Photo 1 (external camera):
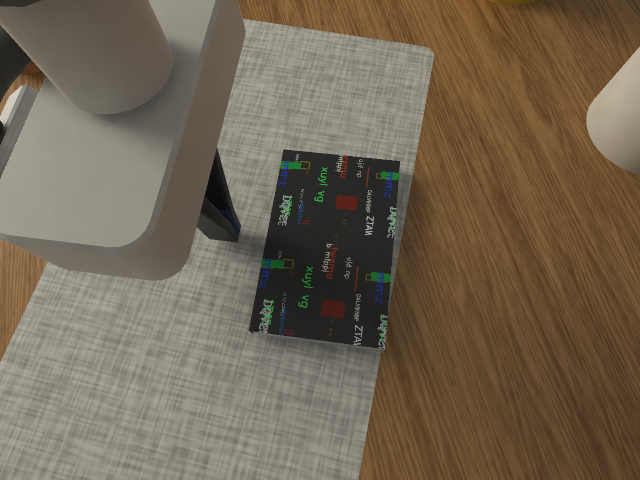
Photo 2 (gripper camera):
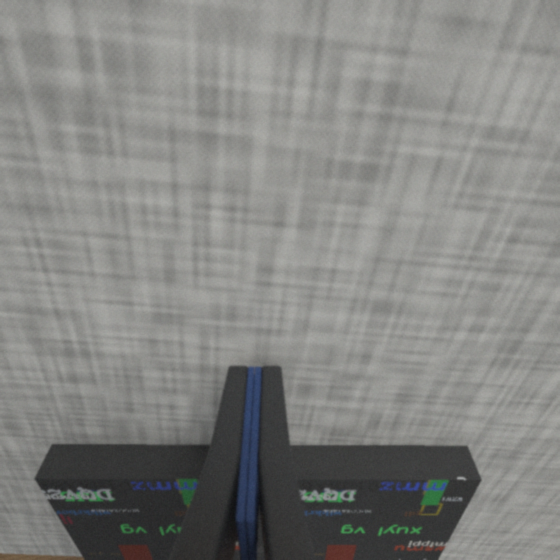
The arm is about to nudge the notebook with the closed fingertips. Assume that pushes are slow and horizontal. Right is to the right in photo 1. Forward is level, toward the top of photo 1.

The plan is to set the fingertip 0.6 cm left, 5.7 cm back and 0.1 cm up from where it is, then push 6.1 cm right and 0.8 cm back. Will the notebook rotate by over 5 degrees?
Yes.
